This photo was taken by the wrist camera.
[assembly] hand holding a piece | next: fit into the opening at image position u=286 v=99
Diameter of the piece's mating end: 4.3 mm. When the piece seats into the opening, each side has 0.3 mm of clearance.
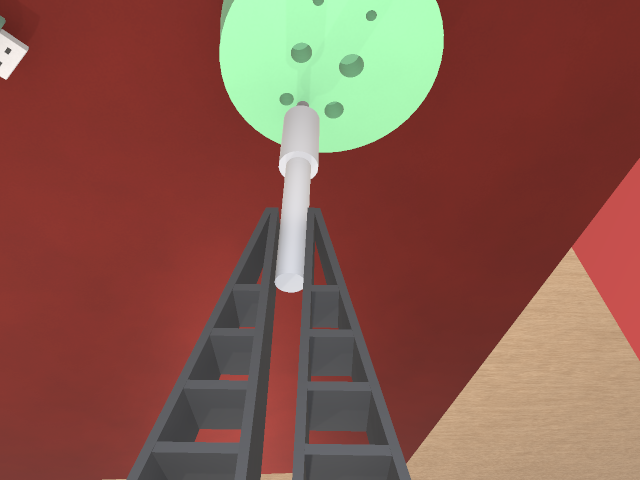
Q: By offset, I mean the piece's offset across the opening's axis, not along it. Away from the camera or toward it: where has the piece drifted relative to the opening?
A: Away from it
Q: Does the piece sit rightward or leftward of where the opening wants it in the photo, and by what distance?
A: Rightward, 5.1 mm
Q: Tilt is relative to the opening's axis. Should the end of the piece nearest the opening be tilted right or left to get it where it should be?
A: left
